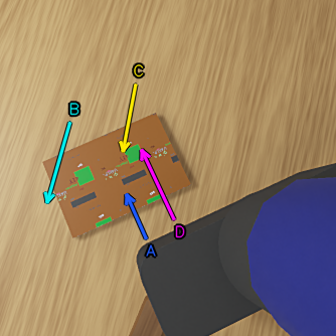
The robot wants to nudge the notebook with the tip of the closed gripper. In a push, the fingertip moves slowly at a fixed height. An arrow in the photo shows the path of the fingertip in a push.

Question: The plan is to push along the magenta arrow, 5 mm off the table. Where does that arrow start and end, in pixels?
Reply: From (173, 219) to (142, 150)

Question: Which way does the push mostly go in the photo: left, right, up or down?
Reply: up

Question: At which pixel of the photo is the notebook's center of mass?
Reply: (116, 173)

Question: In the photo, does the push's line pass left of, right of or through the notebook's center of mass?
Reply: Right of it

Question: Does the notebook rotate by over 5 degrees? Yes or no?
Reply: Yes
